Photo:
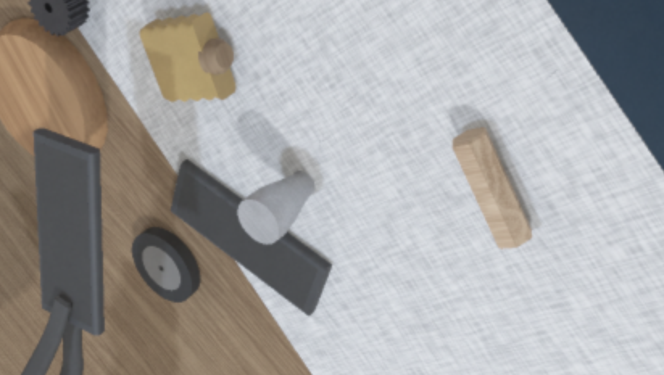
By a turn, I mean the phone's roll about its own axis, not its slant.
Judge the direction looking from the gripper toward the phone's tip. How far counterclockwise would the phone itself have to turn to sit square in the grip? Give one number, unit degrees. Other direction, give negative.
-5
